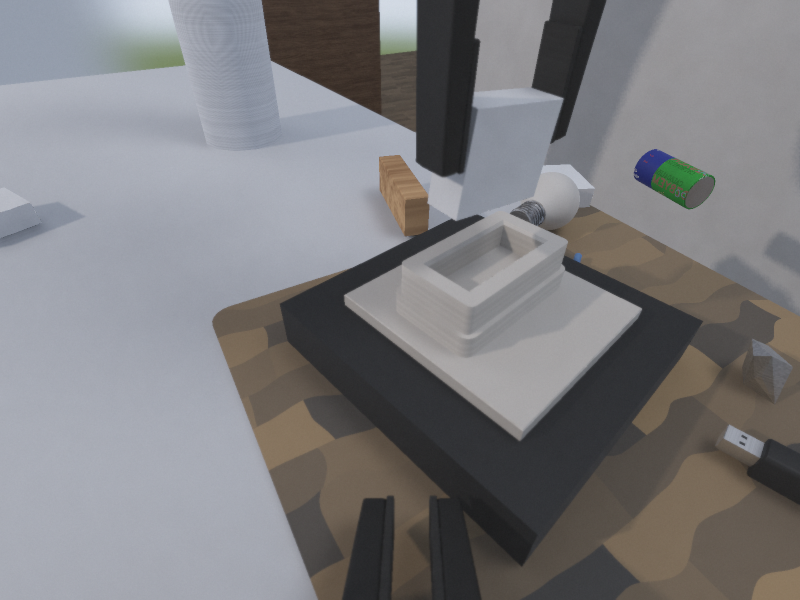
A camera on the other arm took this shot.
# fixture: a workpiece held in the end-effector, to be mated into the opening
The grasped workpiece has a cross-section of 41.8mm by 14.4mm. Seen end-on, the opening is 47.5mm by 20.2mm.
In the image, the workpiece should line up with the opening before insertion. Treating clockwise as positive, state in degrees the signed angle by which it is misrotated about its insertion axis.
+5°

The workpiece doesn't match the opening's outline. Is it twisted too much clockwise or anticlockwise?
clockwise

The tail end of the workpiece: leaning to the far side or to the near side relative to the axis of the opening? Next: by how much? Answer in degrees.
3° to the far side

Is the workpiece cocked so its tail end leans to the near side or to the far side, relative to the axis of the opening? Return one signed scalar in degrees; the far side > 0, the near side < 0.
3

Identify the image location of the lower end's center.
(482,200)

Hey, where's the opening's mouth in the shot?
(488,251)

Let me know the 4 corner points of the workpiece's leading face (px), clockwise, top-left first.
(427,203), (505,182), (533,196), (456,221)

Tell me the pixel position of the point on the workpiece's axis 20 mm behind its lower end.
(495,145)

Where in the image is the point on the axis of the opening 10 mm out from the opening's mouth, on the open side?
(492,229)

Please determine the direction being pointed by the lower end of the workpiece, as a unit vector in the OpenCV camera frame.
[-0.11, 0.78, 0.61]

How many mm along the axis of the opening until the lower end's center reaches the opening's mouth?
21.5 mm

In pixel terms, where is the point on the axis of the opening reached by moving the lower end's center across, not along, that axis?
(496,202)

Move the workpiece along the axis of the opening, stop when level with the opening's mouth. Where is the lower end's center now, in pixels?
(475,249)
